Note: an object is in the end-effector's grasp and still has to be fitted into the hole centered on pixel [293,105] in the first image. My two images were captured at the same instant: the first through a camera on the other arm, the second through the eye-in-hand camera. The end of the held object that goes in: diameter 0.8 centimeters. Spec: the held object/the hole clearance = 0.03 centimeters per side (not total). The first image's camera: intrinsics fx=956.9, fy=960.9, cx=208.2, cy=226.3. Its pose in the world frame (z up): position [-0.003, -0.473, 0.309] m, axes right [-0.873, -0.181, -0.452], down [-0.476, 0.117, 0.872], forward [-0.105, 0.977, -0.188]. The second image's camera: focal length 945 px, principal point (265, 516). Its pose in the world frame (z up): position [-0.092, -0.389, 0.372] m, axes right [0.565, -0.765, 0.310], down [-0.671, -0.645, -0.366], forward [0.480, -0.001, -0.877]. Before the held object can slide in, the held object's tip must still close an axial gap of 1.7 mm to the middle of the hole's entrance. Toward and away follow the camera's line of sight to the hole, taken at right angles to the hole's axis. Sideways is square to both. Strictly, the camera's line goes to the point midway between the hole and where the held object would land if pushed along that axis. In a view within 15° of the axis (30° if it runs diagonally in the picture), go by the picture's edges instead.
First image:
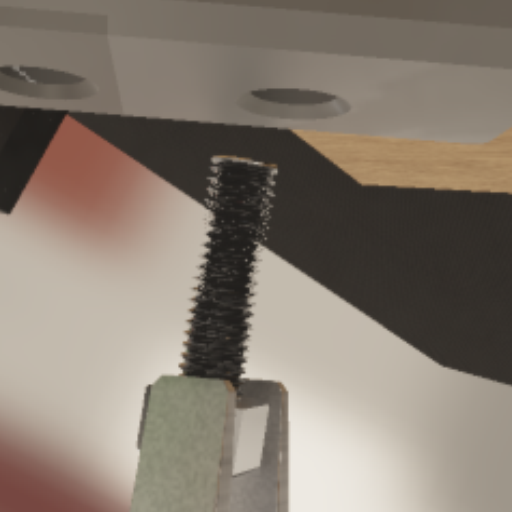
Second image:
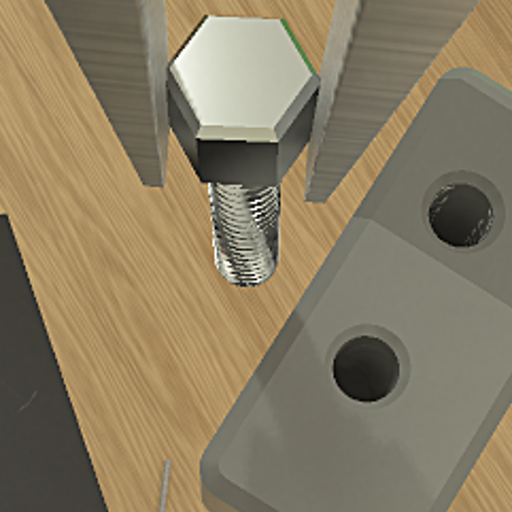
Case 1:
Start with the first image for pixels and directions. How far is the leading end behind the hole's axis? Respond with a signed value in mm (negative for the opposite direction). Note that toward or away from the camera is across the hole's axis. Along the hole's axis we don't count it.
+19.5

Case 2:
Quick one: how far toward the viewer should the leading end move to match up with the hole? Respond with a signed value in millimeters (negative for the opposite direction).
+19.5

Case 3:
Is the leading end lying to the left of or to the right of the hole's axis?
Left

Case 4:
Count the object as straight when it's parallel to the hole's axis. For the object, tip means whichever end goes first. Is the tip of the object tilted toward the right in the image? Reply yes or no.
yes

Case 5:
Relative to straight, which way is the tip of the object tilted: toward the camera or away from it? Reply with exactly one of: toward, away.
toward

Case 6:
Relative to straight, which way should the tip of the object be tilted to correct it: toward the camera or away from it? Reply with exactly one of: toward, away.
away
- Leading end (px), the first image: (245, 161)
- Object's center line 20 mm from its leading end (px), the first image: (217, 333)
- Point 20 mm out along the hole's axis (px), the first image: (279, 316)
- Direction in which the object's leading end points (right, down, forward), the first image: [0.16, -0.99, 0.01]
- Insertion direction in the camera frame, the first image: [0.07, -0.99, 0.13]
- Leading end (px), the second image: (247, 259)
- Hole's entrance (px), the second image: (367, 366)
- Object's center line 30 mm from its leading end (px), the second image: (241, 107)
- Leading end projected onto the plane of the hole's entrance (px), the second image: (246, 264)
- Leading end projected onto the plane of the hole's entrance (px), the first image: (246, 146)
